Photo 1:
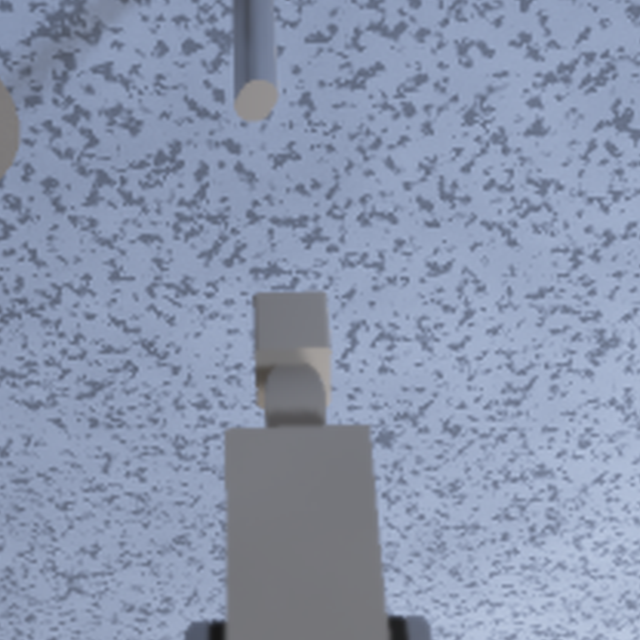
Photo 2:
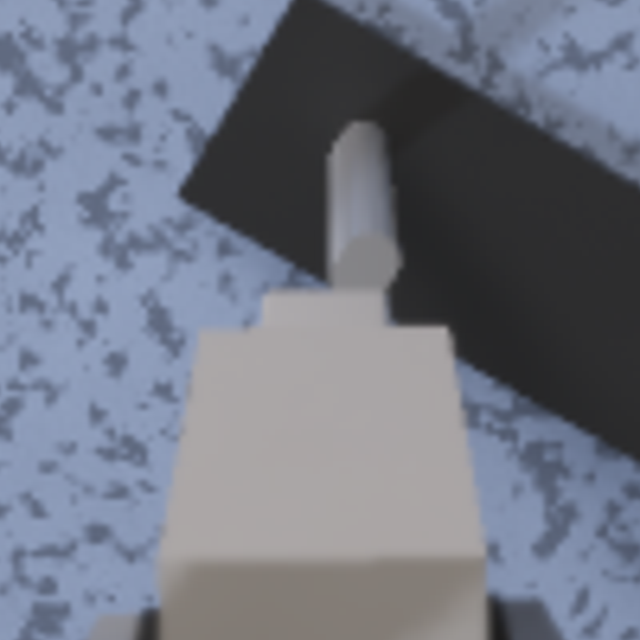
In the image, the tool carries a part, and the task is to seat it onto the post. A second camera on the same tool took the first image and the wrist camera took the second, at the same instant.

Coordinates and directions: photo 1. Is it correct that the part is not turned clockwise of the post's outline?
Yes
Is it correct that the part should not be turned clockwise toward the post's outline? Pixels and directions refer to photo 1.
No
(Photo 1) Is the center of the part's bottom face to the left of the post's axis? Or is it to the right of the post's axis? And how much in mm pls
3.6 mm right
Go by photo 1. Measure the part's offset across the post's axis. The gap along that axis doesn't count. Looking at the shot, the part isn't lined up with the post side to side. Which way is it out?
Right
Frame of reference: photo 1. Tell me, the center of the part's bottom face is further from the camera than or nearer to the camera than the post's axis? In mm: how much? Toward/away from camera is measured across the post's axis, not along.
3.4 mm further
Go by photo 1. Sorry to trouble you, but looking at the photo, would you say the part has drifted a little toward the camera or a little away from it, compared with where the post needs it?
away
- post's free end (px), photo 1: (256, 101)
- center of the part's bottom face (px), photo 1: (290, 321)
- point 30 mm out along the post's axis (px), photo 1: (260, 242)
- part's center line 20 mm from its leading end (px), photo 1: (296, 440)
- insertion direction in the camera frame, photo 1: [-0.06, -0.85, 0.52]
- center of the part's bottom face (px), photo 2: (325, 362)
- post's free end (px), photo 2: (364, 269)
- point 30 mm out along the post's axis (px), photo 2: (369, 360)
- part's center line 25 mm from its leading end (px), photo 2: (325, 467)
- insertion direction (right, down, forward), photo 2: [0.01, -0.27, 0.96]
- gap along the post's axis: 41.6 mm
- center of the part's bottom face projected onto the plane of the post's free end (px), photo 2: (326, 235)
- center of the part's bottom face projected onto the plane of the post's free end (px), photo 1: (280, 119)
